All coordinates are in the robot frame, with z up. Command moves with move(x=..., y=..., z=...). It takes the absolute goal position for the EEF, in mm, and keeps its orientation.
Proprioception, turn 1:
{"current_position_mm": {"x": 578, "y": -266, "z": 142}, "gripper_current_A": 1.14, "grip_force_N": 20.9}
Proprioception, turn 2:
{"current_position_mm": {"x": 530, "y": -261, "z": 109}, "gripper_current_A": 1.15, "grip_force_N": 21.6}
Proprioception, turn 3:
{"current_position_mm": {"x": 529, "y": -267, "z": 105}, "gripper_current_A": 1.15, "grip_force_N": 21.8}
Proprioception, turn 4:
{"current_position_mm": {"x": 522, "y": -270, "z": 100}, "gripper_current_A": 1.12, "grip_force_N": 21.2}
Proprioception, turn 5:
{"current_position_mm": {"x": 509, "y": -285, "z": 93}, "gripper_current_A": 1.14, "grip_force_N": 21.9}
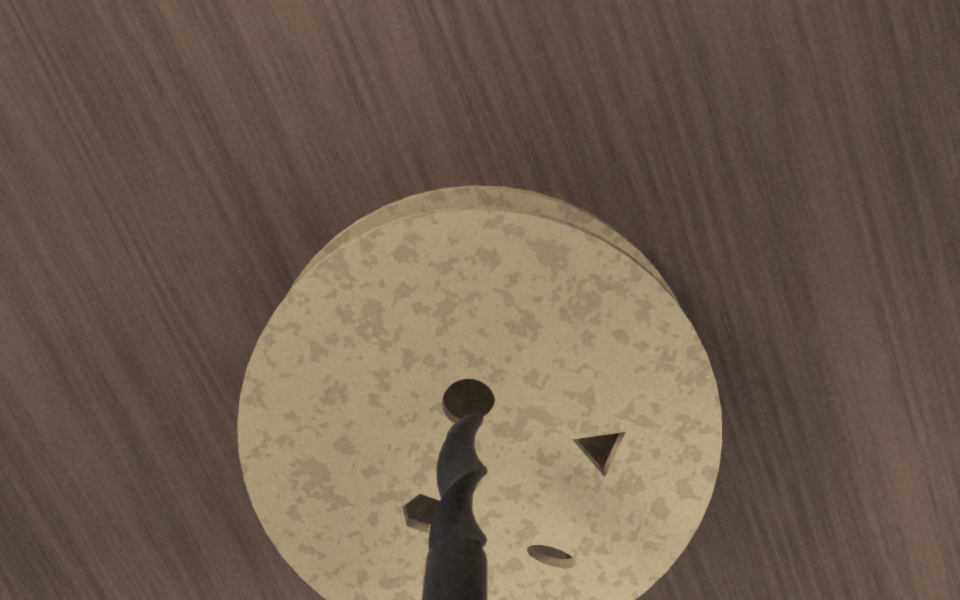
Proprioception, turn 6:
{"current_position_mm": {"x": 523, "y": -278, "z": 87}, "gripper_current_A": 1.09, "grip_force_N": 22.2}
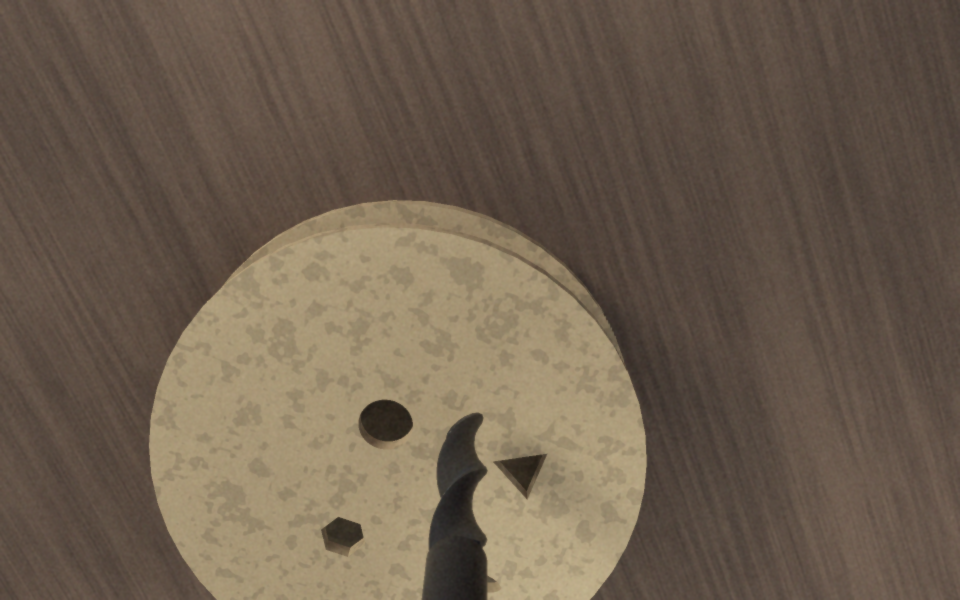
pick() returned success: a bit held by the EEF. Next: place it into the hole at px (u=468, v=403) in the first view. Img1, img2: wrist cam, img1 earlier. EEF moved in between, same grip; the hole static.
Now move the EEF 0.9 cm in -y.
move(x=523, y=-287, z=87)
